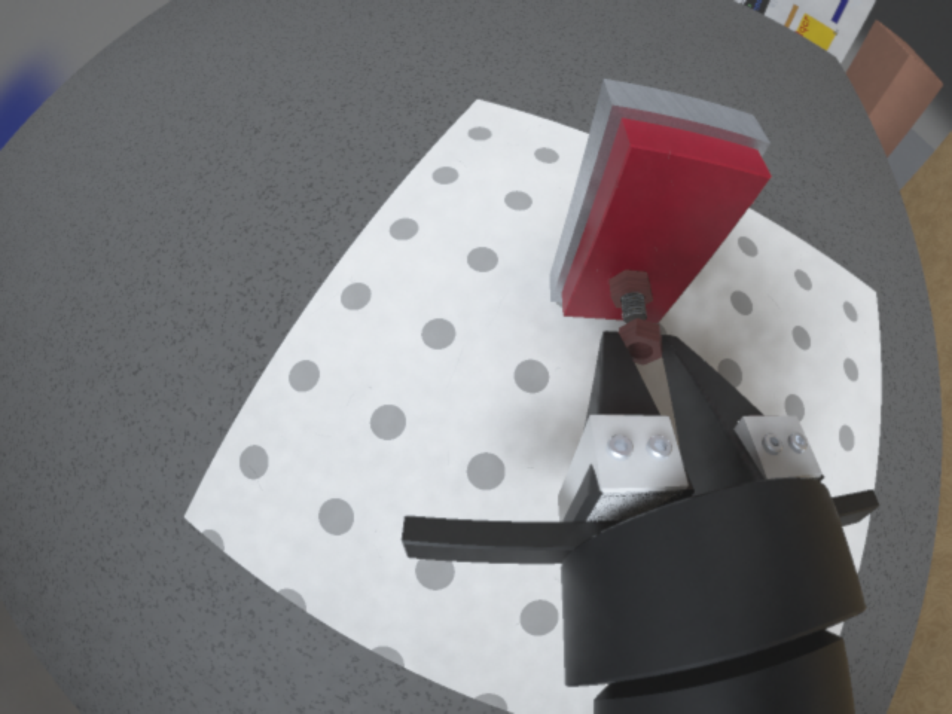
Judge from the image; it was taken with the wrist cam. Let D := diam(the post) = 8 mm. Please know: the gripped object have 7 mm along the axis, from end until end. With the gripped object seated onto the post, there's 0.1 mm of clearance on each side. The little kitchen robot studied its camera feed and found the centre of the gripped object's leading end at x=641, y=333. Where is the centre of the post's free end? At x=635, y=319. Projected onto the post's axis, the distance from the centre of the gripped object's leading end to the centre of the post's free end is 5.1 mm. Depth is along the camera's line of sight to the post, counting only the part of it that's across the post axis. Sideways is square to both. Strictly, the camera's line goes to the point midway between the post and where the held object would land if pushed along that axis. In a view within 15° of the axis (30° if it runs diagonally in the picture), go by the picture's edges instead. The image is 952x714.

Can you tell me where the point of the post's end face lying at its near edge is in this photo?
x=634, y=313
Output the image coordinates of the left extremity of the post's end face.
x=623, y=320
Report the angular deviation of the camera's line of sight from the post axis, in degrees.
63°
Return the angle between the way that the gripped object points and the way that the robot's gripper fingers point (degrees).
19°
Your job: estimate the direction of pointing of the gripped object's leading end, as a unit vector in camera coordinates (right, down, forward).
[0.28, -0.80, 0.52]
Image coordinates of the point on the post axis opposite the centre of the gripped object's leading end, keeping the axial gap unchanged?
x=637, y=333
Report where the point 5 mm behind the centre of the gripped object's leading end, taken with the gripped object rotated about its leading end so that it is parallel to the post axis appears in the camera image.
x=642, y=348
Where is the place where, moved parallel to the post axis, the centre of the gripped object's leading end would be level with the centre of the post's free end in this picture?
x=639, y=318
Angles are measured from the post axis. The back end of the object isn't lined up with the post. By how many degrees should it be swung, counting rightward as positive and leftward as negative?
+9°
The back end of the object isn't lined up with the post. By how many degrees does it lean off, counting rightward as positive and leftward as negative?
-9°
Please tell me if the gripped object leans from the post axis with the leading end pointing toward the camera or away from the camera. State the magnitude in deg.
Away, 15°
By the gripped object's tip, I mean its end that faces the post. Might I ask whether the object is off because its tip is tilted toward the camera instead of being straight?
No
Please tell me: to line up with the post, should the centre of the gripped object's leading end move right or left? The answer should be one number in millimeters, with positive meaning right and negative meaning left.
-1.3
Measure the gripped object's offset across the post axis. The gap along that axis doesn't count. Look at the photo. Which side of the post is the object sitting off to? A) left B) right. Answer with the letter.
B
